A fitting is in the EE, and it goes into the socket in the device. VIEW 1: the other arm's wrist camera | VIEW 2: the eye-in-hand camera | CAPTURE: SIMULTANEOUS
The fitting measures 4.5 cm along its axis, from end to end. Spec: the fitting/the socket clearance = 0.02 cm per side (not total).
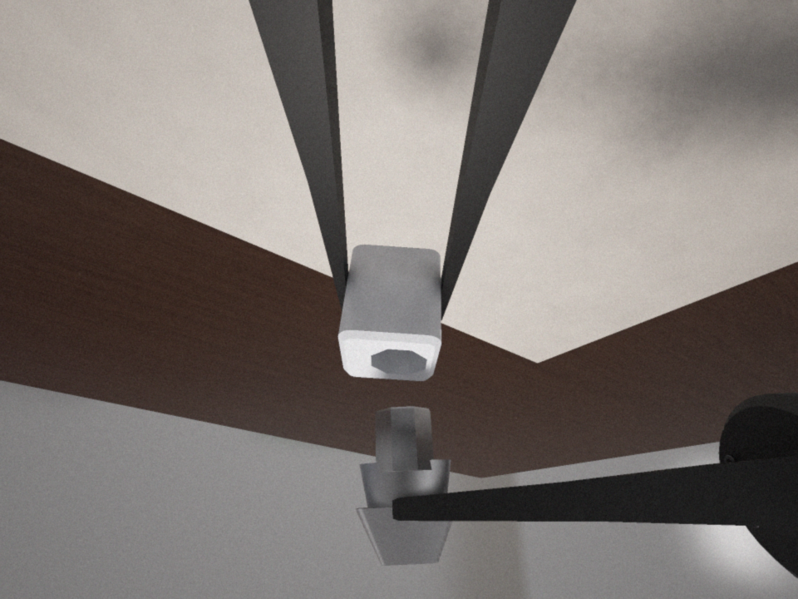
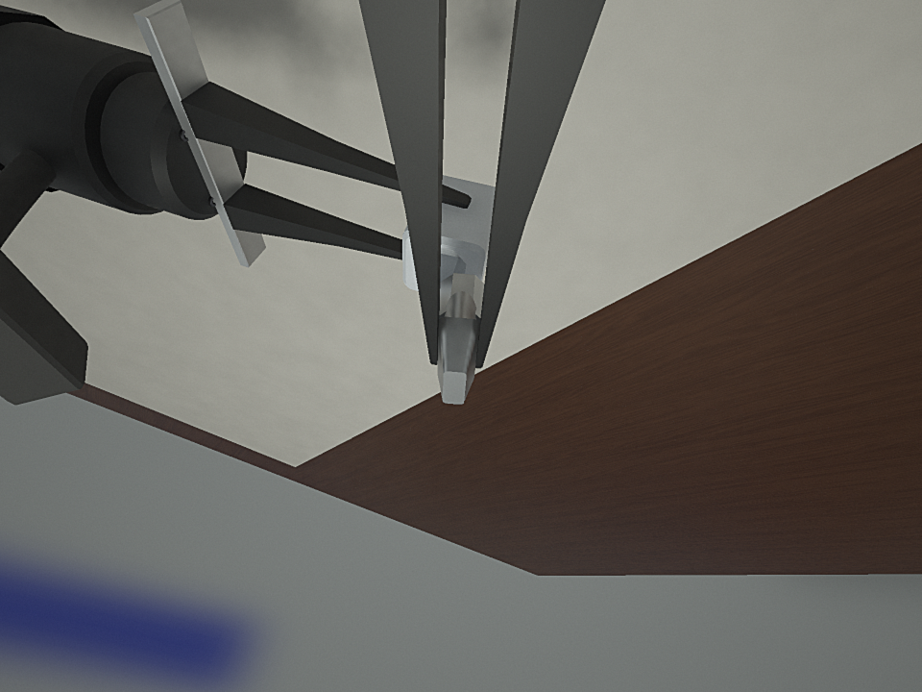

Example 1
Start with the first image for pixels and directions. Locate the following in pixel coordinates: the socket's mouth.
(398, 362)
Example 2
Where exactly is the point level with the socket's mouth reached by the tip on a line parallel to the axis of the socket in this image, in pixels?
(404, 376)
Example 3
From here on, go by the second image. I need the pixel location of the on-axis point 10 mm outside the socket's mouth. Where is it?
(435, 283)
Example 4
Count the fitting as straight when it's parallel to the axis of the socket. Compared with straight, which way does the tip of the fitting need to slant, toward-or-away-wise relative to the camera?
Toward the camera
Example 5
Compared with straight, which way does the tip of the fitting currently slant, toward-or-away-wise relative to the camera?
Away from the camera
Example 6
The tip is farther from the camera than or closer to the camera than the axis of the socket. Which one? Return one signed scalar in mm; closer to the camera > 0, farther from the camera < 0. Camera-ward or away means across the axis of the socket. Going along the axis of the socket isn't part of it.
4.2
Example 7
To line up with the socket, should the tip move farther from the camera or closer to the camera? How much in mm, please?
4.2 mm farther
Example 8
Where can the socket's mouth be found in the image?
(441, 265)
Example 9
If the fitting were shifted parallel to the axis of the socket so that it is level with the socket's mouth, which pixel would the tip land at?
(470, 267)
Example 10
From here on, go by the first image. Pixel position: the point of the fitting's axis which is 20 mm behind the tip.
(405, 473)
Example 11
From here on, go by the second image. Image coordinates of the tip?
(462, 292)
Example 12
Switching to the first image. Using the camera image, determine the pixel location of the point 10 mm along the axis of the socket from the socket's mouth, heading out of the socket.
(397, 389)
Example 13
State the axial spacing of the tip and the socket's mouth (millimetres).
13.5
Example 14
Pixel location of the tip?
(402, 411)
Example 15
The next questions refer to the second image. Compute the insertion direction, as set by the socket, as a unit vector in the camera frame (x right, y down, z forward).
[0.22, -0.79, 0.57]
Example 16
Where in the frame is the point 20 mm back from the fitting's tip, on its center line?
(459, 330)
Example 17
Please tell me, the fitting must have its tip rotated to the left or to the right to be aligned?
To the right.
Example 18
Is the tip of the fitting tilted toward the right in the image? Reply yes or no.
no
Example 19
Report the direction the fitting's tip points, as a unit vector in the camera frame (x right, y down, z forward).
[0.07, -0.75, 0.65]
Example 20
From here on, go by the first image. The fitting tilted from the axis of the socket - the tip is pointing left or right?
left
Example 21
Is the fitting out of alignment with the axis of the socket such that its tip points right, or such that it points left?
left
